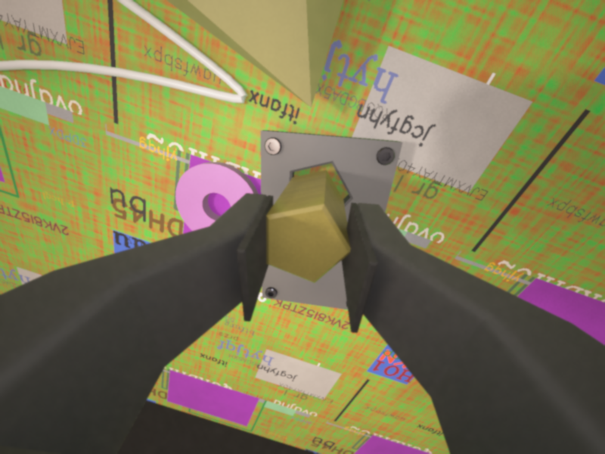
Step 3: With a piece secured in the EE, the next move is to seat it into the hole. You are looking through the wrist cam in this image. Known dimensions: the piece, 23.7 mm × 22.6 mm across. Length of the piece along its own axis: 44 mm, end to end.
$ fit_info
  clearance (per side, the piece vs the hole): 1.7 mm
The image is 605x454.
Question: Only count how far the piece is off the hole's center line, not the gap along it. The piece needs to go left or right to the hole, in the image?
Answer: Right
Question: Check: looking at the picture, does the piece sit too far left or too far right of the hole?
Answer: Too far left
